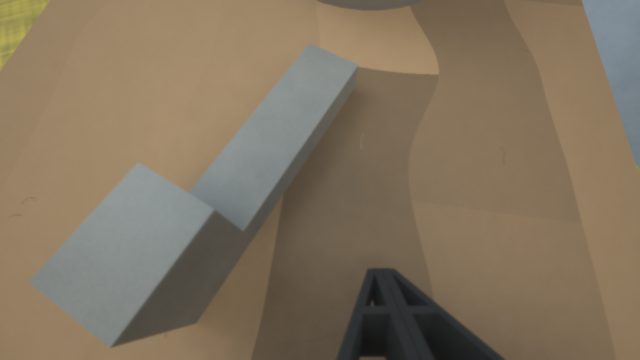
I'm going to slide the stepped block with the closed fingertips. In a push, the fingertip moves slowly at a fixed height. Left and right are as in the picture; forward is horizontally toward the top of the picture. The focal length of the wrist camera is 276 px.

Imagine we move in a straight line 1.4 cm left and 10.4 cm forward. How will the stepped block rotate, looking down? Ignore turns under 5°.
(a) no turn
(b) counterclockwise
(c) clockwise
b
